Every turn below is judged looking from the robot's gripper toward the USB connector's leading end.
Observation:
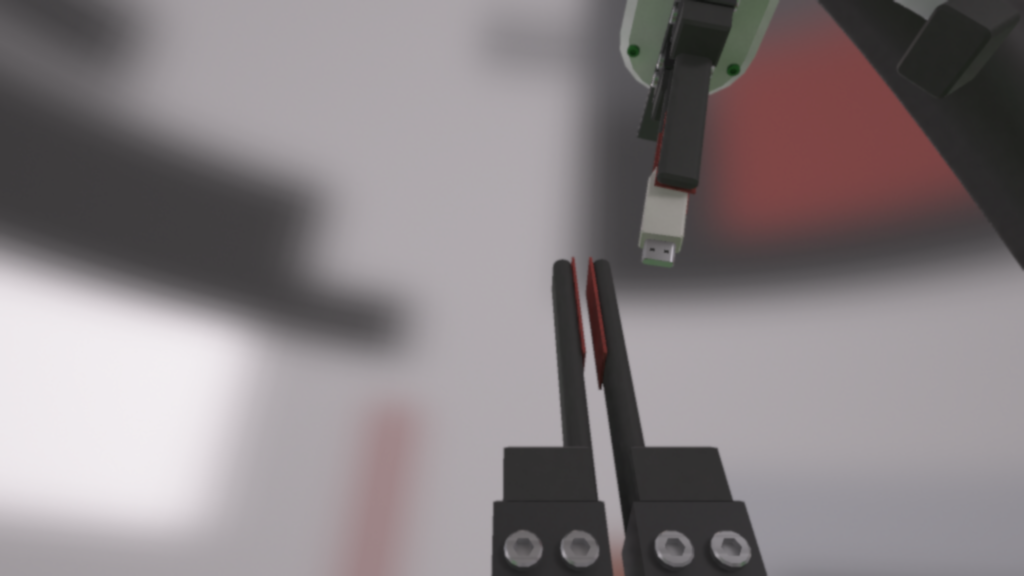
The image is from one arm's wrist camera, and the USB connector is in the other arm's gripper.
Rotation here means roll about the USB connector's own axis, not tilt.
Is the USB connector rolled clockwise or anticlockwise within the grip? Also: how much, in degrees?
7 degrees clockwise

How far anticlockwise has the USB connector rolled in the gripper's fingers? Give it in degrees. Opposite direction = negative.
-7
